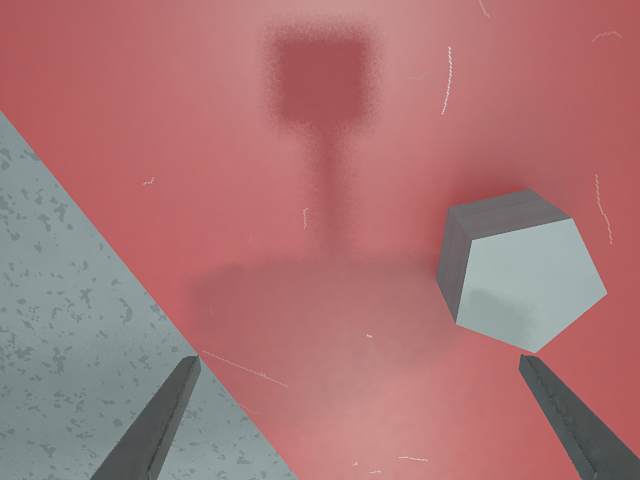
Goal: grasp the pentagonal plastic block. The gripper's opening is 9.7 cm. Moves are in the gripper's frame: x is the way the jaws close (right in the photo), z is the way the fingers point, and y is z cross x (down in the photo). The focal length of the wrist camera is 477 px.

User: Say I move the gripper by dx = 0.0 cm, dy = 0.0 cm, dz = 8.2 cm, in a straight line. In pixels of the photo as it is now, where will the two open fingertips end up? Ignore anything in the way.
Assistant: (245, 255) and (454, 253)

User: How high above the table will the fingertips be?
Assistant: 1.9 cm

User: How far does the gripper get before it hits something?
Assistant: About 5.8 cm
